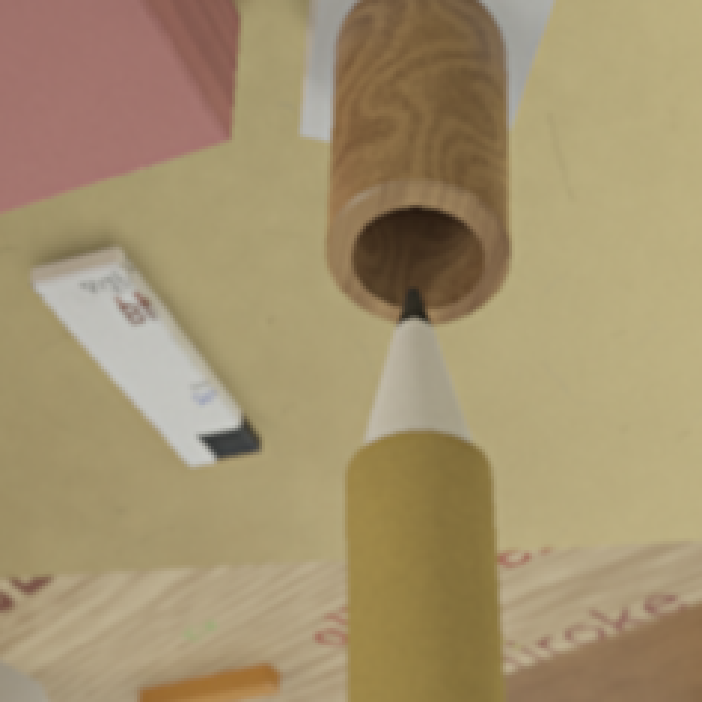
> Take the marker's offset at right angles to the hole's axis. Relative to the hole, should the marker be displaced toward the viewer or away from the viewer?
Away from the viewer
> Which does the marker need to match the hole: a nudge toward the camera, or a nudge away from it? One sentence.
It needs a nudge away from the camera.
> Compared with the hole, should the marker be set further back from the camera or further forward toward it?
Further back
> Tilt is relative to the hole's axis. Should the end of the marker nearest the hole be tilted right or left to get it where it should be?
right
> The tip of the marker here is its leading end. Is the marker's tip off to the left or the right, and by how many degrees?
The left, 2°
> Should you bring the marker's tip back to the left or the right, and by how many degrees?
The right, 2°
